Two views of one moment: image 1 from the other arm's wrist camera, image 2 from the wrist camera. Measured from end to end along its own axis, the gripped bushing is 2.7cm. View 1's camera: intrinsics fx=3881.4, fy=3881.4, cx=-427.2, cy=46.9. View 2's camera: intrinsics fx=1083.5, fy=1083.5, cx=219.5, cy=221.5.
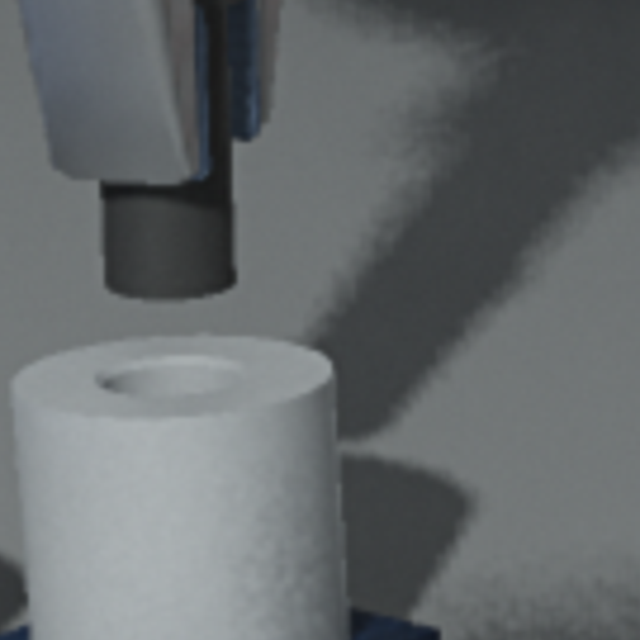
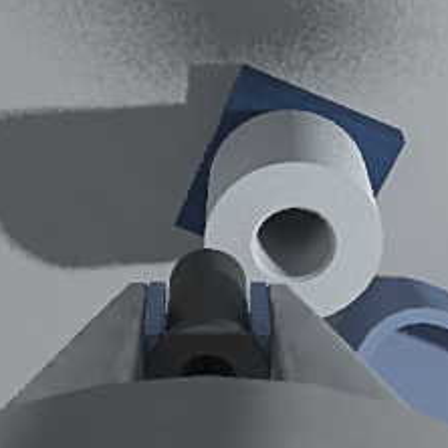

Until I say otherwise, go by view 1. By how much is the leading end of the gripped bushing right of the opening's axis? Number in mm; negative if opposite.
0.5
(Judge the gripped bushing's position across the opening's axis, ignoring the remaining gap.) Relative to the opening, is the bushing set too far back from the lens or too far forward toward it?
Too far back from the lens, 13.1 mm.
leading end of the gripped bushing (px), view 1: (170, 282)
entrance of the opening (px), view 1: (170, 375)
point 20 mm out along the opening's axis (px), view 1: (154, 138)
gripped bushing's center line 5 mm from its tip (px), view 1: (168, 226)
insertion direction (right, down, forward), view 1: [0.09, 0.98, 0.16]
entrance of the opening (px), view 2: (293, 245)
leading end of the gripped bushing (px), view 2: (207, 283)
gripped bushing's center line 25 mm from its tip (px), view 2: (207, 371)
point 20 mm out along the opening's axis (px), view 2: (300, 312)
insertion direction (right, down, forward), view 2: [0.02, -0.42, 0.91]
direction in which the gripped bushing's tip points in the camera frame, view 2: [-0.01, -0.38, 0.92]
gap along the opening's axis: 4.7 mm
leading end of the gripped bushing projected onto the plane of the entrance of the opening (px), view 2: (208, 268)
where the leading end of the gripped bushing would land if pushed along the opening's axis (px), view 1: (173, 335)
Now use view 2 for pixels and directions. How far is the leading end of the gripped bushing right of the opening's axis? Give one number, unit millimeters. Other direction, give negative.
-12.6
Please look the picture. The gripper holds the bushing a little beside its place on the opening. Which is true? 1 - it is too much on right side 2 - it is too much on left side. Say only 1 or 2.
2
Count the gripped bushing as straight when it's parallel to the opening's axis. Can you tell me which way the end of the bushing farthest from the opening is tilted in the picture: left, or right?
Right
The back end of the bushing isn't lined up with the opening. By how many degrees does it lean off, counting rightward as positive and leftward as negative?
+1.6°
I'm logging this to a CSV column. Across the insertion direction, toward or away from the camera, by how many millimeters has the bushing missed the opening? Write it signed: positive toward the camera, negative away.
-3.7
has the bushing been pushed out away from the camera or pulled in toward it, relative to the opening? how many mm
pushed out away from the camera, 3.7 mm
